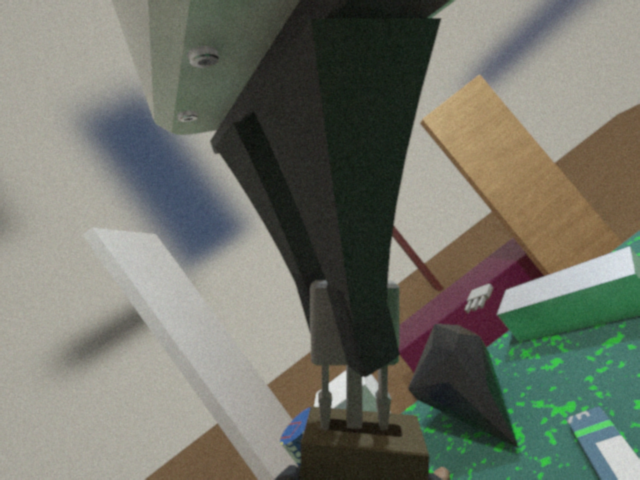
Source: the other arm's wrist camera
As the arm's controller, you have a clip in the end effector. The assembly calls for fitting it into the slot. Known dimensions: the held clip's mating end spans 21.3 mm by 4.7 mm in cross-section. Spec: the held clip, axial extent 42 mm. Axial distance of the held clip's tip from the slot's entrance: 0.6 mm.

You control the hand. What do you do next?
Roll the clip 7.1° clockwise, as seen from its rear end. Shift the clip 2.7 mm to the right. Then slide it straight in.

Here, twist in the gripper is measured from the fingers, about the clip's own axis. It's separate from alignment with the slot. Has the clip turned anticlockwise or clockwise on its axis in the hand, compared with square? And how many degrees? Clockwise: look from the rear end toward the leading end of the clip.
27.6° clockwise

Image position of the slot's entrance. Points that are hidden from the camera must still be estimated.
(363, 427)

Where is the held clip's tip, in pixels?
(353, 424)

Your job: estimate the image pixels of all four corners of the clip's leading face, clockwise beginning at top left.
(321, 419), (384, 419), (388, 429), (321, 430)

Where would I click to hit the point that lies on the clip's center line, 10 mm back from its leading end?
(354, 391)

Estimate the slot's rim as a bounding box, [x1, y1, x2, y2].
[324, 417, 403, 437]

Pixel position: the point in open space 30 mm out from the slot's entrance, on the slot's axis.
(365, 326)

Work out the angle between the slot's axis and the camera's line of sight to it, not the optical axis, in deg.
56.8

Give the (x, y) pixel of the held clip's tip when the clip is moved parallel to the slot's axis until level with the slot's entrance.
(353, 426)
